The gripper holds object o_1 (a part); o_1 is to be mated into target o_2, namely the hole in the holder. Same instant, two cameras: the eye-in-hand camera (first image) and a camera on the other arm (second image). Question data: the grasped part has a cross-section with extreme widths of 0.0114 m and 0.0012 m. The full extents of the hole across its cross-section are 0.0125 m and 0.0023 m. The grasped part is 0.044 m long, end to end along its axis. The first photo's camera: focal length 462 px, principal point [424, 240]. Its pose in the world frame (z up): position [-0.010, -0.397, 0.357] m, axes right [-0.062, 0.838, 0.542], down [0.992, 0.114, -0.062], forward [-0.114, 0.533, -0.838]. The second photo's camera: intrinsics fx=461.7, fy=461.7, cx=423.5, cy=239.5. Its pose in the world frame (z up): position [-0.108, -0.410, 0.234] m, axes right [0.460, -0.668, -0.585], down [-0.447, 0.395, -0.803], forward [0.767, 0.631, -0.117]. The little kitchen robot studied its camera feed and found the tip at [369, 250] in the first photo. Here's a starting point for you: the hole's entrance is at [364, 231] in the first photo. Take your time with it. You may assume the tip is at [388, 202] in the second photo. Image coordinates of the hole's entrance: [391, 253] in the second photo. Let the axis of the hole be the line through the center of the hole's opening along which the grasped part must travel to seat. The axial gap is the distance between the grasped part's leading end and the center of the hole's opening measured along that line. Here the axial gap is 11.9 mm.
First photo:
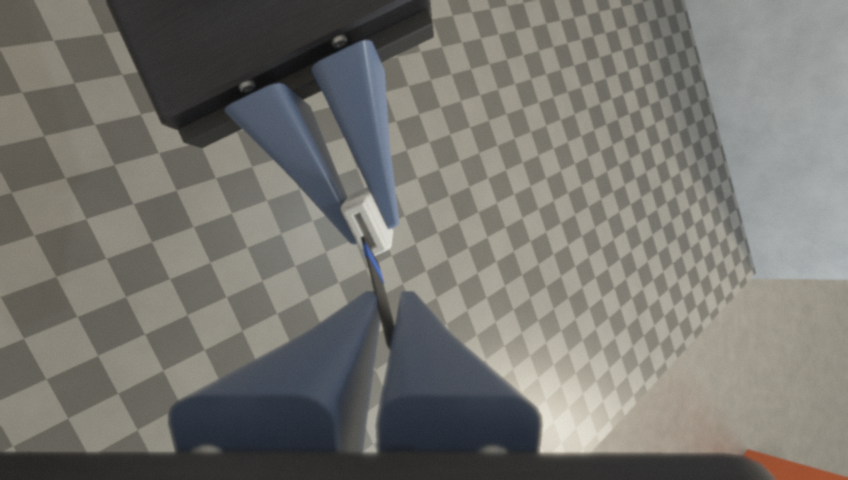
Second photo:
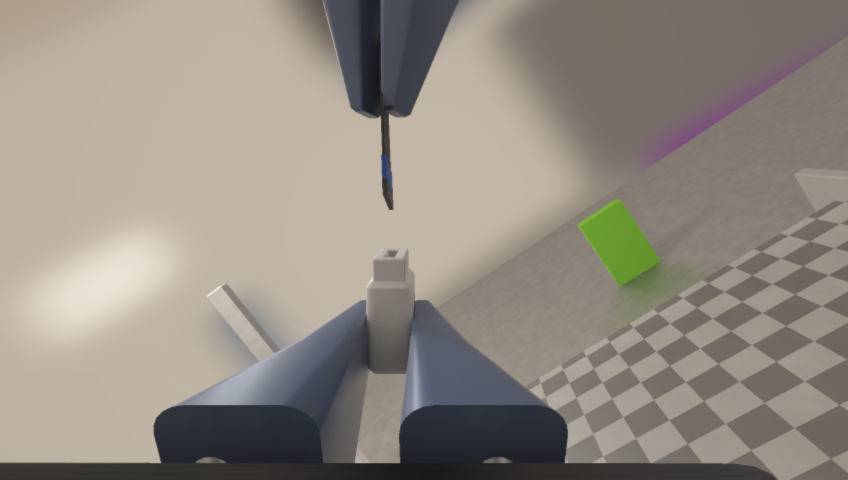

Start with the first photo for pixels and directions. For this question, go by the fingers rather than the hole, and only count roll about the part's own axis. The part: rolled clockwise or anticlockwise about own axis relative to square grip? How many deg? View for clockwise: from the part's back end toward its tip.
Anticlockwise, 19 degrees
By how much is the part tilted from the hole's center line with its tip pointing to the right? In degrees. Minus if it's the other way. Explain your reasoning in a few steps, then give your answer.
Tip at [369, 250]
30 mm back along its center line: [387, 318]
If it were straight, that would be at [359, 285]
The difference has a component of 25.4 px to the right
At about 4.21 px/mm, that's 25.4 / 4.21 = 6.0 mm
Its back end leans asin(6.0 / 30) = 12° that way, so its tip points to the left
Final answer: -12
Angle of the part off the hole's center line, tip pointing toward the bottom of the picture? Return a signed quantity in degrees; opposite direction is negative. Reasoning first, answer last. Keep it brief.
Tip at [369, 250]
30 mm back along its center line: [387, 318]
If it were straight, that would be at [359, 285]
The difference has a component of 36.9 px toward the bottom of the picture
At about 3.92 px/mm, that's 36.9 / 3.92 = 9.4 mm
Its back end leans asin(9.4 / 30) = 18° that way, so its tip points toward the top of the picture
Final answer: -18
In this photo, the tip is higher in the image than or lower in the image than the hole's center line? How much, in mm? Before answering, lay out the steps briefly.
Tip at [369, 250], hole at [364, 231]
Gap along the axis ≈ 11.9 mm
Pushed straight in, it lands at [372, 240]
Its miss has a component of 9.3 px toward the bottom of the picture
Scale that way ≈ 3.03 px/mm
Offset = 9.3 / 3.03 = 3.1 mm
Final answer: Lower, 3.1 mm
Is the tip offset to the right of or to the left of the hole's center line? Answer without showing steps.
Right
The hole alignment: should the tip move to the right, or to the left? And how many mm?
Left, 2.4 mm
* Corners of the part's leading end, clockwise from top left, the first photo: [360, 237], [363, 235], [379, 263], [375, 265]
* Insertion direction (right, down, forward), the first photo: [-0.04, -0.25, 0.97]
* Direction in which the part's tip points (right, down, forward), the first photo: [-0.23, -0.53, 0.81]
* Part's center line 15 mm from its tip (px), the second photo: [386, 146]
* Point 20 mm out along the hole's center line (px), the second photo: [390, 167]
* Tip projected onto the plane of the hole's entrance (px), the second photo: [389, 251]
